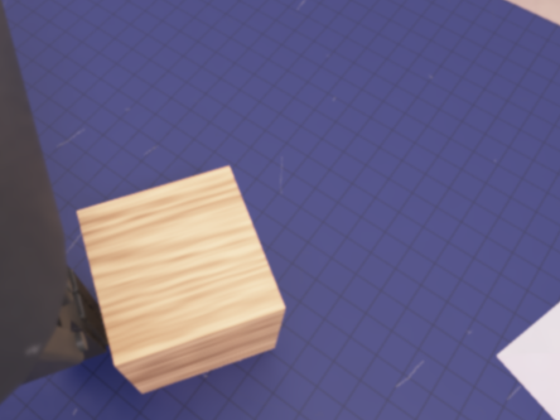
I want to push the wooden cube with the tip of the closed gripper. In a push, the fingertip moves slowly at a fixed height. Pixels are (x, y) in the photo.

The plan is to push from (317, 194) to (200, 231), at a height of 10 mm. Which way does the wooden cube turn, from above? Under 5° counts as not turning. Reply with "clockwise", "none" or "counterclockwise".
counterclockwise
